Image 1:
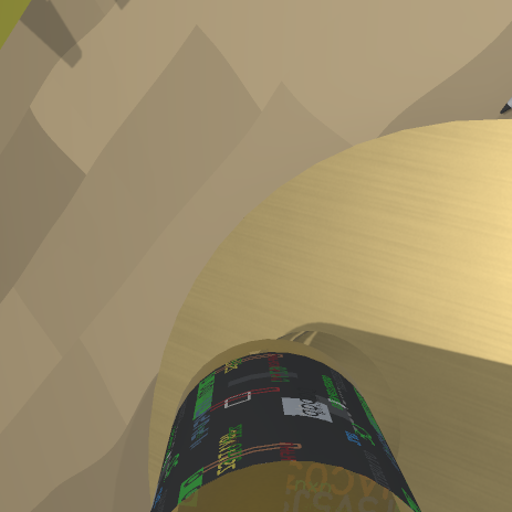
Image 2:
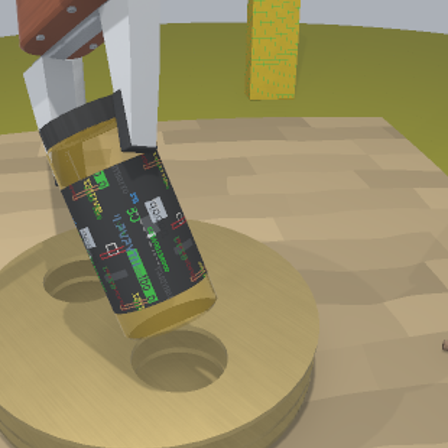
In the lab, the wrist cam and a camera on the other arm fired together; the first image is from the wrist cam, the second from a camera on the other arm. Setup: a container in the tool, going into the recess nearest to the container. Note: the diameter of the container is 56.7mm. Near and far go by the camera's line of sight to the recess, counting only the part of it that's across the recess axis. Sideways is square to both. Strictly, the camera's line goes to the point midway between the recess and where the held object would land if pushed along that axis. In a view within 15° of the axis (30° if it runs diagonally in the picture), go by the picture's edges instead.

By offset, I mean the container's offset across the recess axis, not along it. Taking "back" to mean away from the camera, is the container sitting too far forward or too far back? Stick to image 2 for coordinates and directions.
too far forward

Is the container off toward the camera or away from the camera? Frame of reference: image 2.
toward the camera

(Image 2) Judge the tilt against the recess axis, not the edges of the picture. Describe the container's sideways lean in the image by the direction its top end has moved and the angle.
Left, 22°

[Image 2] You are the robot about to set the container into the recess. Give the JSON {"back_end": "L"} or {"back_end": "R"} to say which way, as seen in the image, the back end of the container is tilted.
{"back_end": "L"}

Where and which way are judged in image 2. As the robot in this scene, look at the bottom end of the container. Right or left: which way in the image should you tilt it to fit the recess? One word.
left

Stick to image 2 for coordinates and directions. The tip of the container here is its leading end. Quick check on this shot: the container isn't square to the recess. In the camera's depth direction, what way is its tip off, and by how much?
Toward the camera, 25°

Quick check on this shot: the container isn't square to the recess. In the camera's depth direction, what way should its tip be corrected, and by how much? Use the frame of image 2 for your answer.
Away from the camera, 25°

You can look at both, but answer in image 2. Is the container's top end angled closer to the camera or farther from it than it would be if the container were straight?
It's angled farther from the camera.

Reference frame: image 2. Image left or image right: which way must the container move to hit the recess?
Image right

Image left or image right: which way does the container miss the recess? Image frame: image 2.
Image left

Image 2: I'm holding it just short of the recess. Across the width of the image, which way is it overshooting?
To the left.
